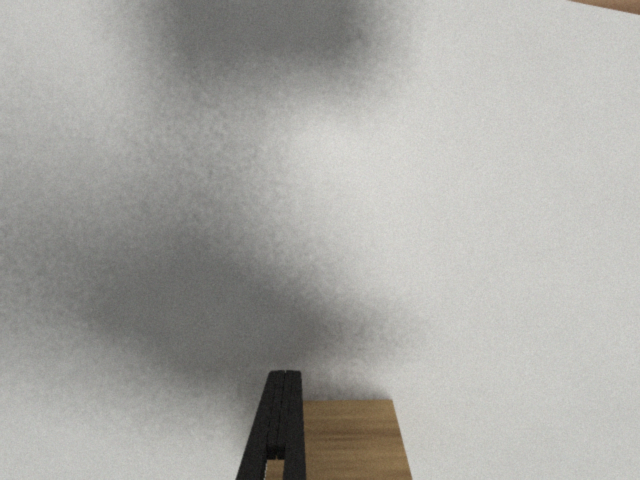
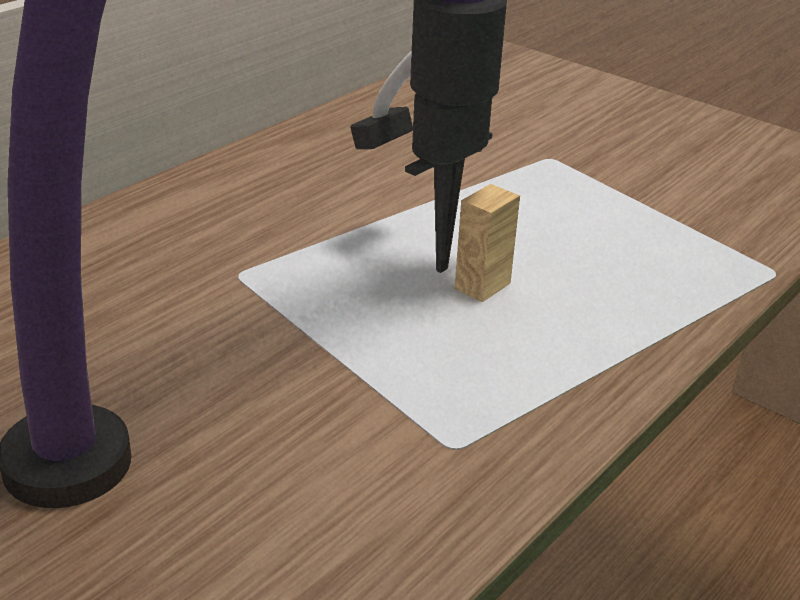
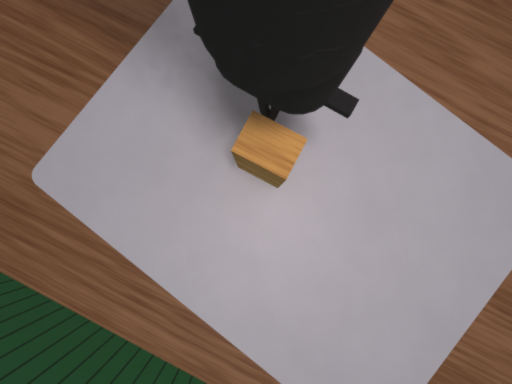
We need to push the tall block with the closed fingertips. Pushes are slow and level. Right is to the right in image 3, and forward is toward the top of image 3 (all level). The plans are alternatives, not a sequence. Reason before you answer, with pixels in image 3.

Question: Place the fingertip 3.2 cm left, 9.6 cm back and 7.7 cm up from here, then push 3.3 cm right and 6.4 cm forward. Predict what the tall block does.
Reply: Center of mass: (267, 155)
Path: (226, 226) to (274, 135)
The push is 8.6 cm up, and the edge of the base is 1.6 cm past the center of mass.
Tipping takes table friction over about 0.2, and most tables have more.
Answer: It starts to tip over.

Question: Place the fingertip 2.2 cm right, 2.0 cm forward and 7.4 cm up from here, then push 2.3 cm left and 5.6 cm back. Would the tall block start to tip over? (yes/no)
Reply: Center of mass: (267, 155)
Path: (302, 66) to (270, 143)
The push is 8.3 cm up, and the edge of the base is 1.6 cm past the center of mass.
Tipping takes table friction over about 0.2, and most tables have more.
Answer: yes

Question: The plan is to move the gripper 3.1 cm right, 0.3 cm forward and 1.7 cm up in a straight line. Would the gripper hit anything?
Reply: Path of the gripper's tip: (268, 120) to (303, 112)
Height above the table: 0.9 cm to 2.6 cm
Nothing is in the way.
Answer: No.
